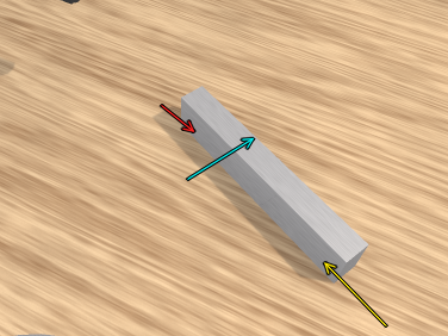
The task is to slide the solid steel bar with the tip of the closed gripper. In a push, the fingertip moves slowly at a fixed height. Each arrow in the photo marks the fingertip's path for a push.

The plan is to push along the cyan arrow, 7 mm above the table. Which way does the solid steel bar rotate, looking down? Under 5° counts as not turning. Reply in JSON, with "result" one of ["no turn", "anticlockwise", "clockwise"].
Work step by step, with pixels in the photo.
The push goes from (187, 179) to (252, 138).
In the photo, it goes mostly right.
The center of mass is at (262, 176). Projected to the push's height, it's at (261, 182).
The push's line passes above the center of mass.
Pushing right, above the center of mass, turns it clockwise.
Answer: {"result": "clockwise"}
